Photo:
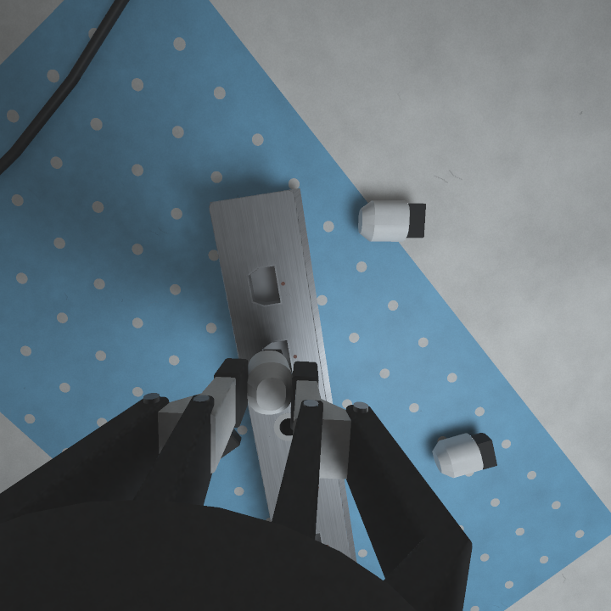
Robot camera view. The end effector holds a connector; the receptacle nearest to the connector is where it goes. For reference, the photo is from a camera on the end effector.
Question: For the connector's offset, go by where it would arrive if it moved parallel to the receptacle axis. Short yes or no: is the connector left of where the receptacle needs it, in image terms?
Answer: Yes
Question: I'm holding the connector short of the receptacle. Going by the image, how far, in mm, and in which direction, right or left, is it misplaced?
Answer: 4.3 mm, left
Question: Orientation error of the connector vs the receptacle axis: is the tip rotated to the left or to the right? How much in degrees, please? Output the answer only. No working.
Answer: left, 7°
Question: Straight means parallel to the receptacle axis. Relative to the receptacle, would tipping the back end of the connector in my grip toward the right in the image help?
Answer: No
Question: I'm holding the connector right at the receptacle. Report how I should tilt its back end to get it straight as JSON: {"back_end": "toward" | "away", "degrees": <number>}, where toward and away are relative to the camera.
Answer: {"back_end": "away", "degrees": 3}
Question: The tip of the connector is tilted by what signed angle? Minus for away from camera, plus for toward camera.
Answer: -3°
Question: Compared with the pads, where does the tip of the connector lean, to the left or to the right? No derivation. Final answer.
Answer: left
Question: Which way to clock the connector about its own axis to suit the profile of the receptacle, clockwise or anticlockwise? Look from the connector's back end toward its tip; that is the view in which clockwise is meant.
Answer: anticlockwise
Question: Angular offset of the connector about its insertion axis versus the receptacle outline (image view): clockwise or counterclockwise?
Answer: clockwise
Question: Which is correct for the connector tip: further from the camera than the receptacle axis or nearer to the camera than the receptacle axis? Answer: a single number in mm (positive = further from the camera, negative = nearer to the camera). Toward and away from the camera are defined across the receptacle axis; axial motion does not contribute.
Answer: 2.4
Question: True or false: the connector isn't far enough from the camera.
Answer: False
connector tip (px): (267, 366)
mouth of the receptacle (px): (277, 359)
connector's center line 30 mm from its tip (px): (270, 389)
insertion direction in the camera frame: [-0.04, -0.16, 0.99]
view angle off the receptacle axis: 19°
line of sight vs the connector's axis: 18°
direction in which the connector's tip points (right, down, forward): [-0.16, -0.13, 0.98]
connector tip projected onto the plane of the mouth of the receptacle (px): (268, 362)
